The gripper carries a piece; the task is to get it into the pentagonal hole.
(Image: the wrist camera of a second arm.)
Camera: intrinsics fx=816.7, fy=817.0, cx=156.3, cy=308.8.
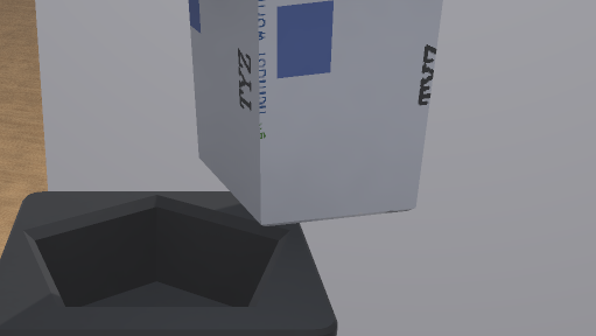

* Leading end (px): (315, 169)
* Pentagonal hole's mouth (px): (156, 248)
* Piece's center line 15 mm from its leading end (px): (320, 32)
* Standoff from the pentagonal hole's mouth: 0.50 cm
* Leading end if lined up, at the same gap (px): (156, 202)
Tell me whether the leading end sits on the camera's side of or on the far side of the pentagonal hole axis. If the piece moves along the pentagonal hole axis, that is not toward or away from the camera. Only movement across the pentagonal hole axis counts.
Far side
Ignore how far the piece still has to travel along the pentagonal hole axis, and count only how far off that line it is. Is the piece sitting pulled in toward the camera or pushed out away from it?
Pushed out away from the camera, 11.2 mm.
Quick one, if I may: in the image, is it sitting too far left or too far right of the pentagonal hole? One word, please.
right
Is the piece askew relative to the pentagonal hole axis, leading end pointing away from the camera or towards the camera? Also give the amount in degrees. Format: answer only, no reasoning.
Away, 11.0°
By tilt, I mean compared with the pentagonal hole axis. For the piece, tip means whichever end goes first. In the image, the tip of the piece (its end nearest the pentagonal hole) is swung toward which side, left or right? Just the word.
right
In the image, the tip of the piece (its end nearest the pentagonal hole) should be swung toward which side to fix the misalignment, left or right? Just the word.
left
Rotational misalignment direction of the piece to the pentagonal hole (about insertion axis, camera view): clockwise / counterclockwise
counterclockwise
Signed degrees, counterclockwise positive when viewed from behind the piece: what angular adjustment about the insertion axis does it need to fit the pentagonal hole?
-2.9
